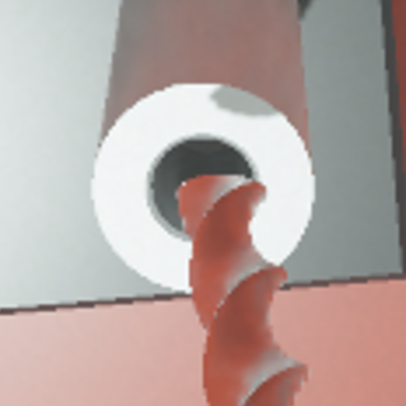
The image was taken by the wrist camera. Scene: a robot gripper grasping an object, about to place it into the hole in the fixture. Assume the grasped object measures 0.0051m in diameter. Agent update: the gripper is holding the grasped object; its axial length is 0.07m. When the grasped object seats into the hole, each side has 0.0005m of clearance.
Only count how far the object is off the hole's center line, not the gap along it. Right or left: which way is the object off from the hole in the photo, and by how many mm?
Right, 1.1 mm
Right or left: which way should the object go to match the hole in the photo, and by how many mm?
Left, 1.1 mm
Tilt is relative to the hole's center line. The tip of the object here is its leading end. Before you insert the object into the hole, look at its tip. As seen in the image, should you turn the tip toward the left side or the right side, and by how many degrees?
The right side, 4 degrees
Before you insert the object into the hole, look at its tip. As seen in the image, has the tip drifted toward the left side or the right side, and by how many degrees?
The left side, 4 degrees
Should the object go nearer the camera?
No
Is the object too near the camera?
Yes
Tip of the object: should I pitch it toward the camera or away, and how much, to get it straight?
Away, 2°
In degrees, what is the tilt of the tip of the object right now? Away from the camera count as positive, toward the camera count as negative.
-2°
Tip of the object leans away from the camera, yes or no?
No
